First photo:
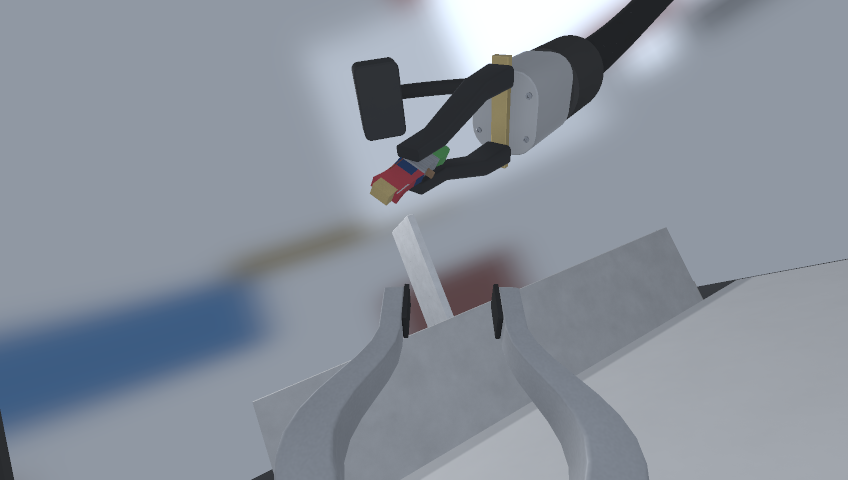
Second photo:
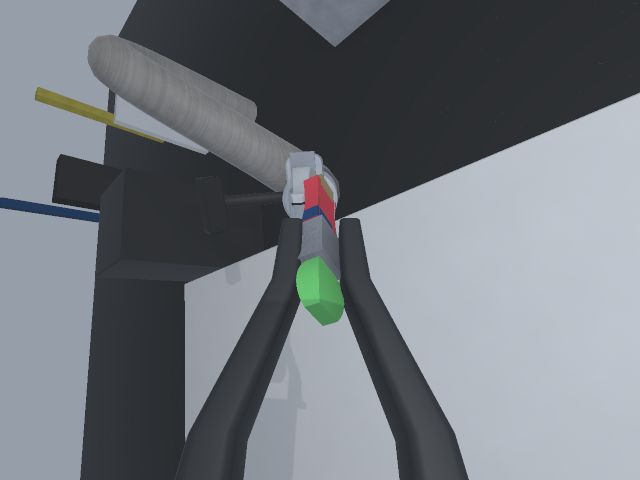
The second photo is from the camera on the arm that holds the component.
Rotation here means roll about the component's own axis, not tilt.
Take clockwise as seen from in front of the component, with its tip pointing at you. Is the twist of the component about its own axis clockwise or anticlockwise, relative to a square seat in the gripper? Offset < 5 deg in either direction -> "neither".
clockwise
